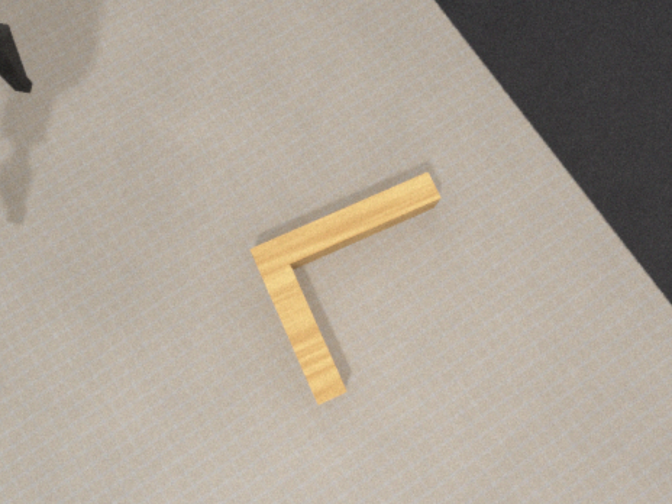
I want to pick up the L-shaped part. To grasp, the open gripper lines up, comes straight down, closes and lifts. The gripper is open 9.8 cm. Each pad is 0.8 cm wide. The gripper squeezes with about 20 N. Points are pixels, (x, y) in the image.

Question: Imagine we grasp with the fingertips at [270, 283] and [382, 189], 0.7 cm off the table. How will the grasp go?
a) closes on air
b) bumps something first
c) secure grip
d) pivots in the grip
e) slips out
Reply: b
